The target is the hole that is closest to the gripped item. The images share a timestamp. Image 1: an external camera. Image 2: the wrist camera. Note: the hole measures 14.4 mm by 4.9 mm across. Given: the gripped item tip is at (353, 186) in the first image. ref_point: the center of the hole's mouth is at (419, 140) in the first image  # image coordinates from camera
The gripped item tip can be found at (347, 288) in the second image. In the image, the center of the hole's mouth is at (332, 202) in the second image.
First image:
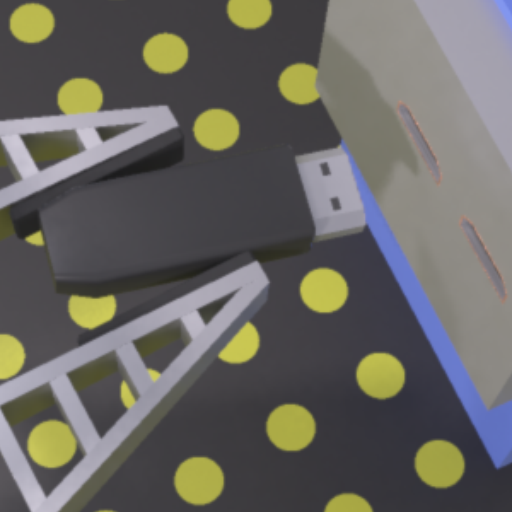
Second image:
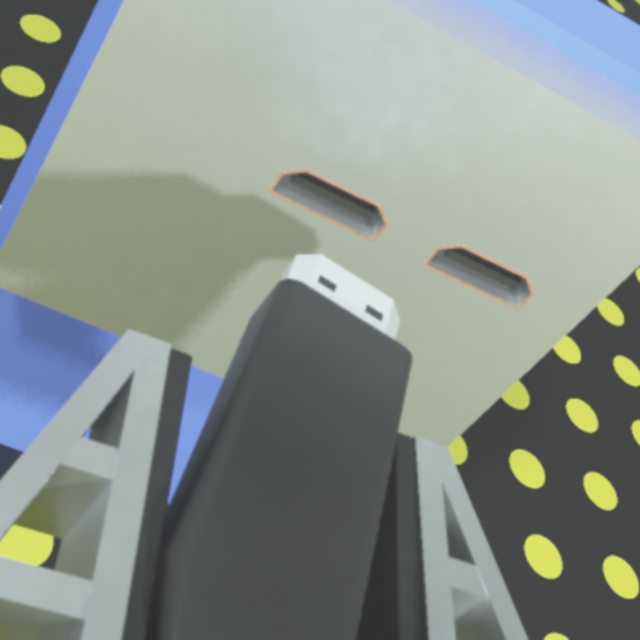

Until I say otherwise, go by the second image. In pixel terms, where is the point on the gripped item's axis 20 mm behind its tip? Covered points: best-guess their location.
(309, 408)
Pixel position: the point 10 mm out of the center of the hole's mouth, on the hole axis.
(326, 257)
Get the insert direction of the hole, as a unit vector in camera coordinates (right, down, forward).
[0.04, -0.63, 0.78]
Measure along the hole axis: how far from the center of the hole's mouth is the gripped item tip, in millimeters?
13.5 mm
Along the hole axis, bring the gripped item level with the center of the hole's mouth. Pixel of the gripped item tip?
(354, 212)
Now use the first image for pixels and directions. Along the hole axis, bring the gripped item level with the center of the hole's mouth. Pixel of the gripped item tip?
(428, 155)
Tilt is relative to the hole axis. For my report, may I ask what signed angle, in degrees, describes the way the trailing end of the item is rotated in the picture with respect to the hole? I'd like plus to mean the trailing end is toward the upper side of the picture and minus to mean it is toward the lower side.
+10°
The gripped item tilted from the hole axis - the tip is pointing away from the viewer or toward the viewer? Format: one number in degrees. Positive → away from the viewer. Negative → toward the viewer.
0
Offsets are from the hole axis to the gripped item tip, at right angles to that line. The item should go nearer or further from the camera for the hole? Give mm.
Further, 1.2 mm.
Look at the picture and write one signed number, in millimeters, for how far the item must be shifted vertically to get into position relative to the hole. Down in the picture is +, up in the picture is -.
-2.8 mm
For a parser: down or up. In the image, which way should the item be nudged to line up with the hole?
up
